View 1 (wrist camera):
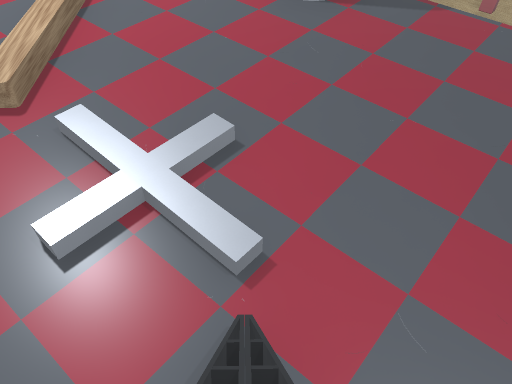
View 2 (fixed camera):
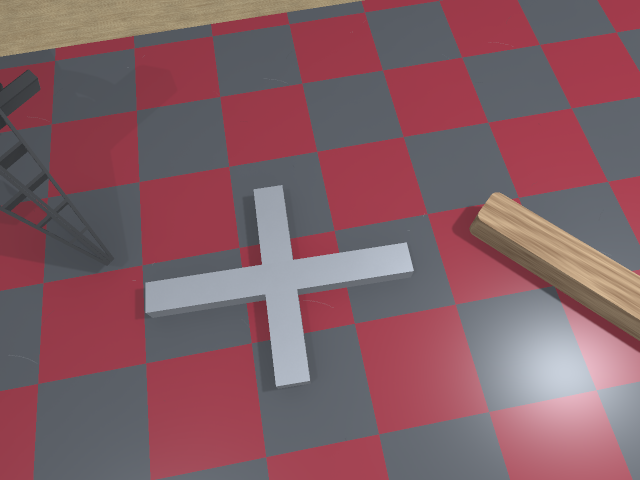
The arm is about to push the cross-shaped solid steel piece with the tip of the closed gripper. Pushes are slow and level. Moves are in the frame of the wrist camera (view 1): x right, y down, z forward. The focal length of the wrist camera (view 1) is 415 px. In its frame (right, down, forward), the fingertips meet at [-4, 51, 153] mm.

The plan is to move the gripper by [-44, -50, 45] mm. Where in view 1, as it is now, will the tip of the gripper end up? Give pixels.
[155, 193]

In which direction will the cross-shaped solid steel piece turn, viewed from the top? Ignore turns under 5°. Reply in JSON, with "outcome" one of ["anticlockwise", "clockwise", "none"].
{"outcome": "anticlockwise"}
